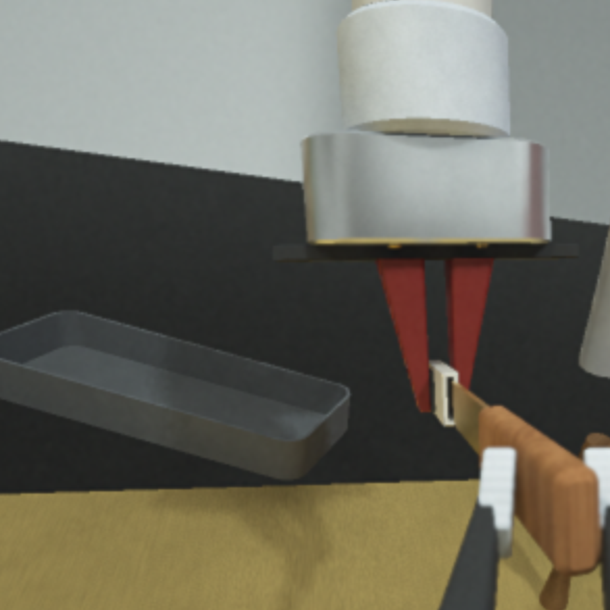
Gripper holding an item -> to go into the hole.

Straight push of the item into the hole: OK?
Yes. It's lined up and straight, so slide it straight in.

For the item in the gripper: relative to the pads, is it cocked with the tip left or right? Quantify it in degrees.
17.5° left

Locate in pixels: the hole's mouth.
[451, 399]

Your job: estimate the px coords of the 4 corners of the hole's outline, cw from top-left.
[446, 377], [454, 376], [456, 421], [448, 421]

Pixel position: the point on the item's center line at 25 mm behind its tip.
[466, 413]

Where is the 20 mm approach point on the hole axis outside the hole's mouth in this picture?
[459, 407]

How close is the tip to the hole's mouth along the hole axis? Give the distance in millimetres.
Unclear from nearly end-on: roughly 0 to 11 mm. A look from the side would help.

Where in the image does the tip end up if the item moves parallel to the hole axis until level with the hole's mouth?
[451, 399]
